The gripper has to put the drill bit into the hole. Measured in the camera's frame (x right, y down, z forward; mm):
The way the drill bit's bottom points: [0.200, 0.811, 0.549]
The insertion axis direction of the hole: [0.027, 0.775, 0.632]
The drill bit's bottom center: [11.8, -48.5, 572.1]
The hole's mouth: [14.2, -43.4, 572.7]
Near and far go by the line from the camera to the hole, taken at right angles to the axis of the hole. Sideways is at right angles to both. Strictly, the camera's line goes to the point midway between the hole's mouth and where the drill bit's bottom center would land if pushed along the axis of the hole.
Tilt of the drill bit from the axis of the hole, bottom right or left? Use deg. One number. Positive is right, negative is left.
10
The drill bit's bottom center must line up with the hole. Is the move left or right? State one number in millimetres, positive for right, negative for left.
2.3
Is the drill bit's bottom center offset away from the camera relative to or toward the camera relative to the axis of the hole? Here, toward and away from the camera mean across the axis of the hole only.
away
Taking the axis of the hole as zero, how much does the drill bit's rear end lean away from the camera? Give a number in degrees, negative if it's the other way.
5
